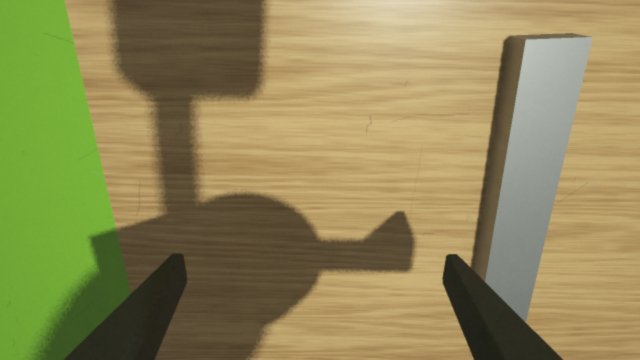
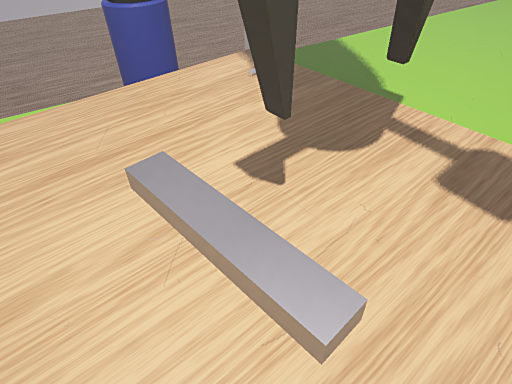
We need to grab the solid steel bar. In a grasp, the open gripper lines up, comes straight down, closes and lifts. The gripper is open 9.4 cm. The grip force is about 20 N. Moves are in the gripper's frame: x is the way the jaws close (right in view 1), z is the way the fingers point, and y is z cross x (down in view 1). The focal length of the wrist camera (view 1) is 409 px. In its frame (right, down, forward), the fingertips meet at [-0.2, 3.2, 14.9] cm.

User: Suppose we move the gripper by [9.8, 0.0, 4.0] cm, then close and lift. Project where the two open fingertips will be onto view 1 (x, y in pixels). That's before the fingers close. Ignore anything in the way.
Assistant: [427, 213] and [632, 213]

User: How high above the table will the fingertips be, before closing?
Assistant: 0.7 cm

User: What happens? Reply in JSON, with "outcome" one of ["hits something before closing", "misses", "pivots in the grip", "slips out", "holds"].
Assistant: {"outcome": "holds"}
